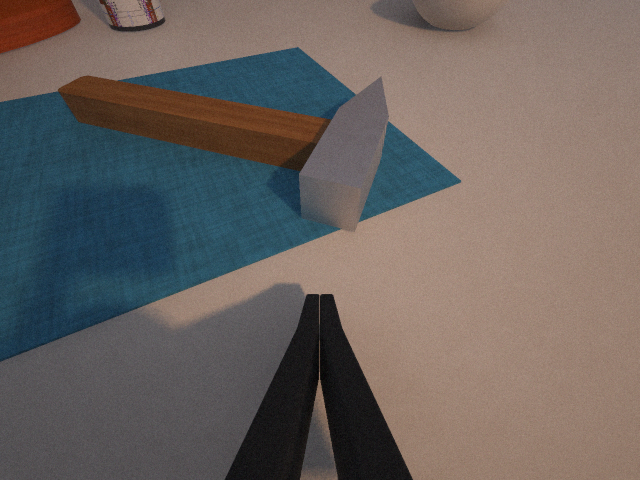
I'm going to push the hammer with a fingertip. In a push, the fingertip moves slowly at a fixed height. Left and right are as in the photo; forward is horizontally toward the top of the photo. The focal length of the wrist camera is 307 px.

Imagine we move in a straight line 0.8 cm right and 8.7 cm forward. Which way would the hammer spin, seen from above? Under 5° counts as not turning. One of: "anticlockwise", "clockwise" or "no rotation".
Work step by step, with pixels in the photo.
The push goes from (319, 317) to (333, 178).
In the photo, it goes mostly up.
The center of mass is at (334, 148). Projected to the push's height, it's at (334, 154).
The push's line passes through the center of mass.
Pushing up, through the center of mass, slides it with almost no turn.
Answer: no rotation

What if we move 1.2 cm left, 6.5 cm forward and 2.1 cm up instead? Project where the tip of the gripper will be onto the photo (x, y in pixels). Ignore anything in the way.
(296, 173)

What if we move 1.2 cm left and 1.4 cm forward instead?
(293, 286)
